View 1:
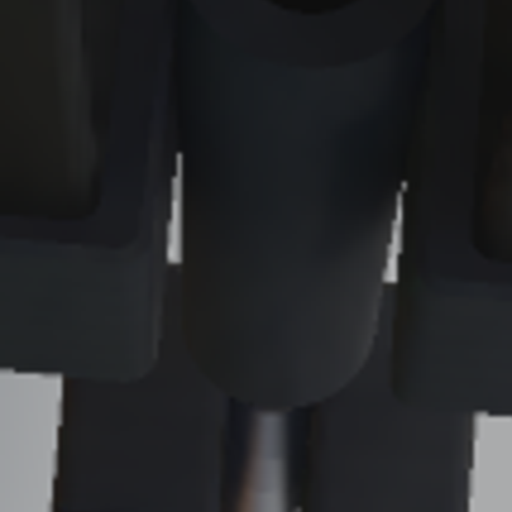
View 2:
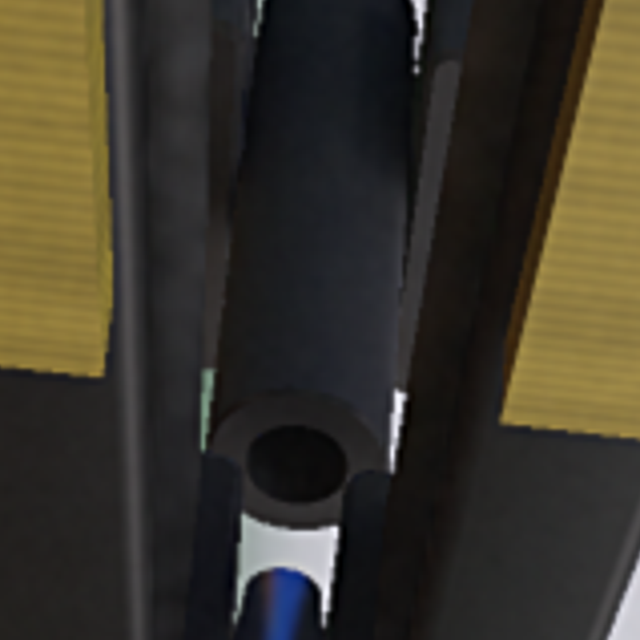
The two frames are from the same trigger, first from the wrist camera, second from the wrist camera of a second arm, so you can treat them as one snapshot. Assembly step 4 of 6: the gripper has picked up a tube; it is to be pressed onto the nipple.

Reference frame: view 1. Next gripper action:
It's lined up and straight, so slide it straight on.
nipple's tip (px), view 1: (272,379)
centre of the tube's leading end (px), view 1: (278,319)
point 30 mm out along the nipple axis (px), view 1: (290,172)
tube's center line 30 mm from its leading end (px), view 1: (299,77)
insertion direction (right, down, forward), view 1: [-0.09, 0.29, 0.95]
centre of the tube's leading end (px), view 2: (296,465)
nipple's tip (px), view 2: (283,595)
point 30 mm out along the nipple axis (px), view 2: (318,239)
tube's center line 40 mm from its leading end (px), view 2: (337,42)
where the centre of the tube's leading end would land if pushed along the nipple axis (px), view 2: (283,595)
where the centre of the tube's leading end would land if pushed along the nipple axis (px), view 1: (273,380)
